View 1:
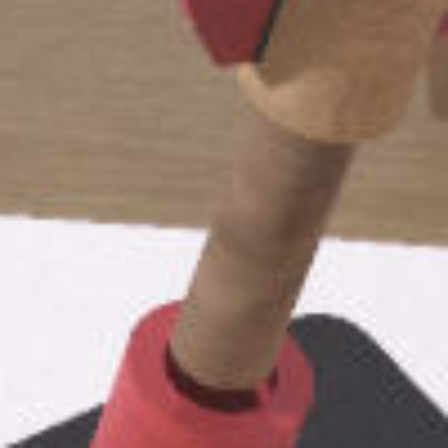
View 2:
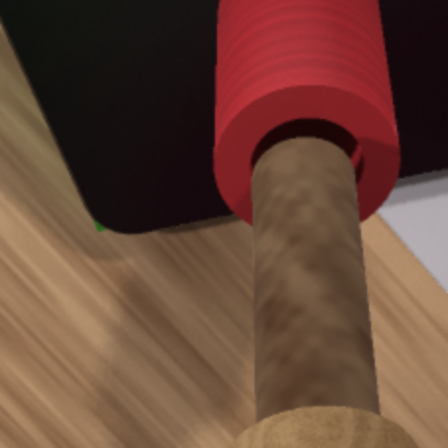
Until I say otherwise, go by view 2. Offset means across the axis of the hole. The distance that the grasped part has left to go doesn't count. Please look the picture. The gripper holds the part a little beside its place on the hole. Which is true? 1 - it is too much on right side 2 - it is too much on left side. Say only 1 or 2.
2
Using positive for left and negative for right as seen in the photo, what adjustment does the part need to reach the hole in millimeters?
-0.7 mm
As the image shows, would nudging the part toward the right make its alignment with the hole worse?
No
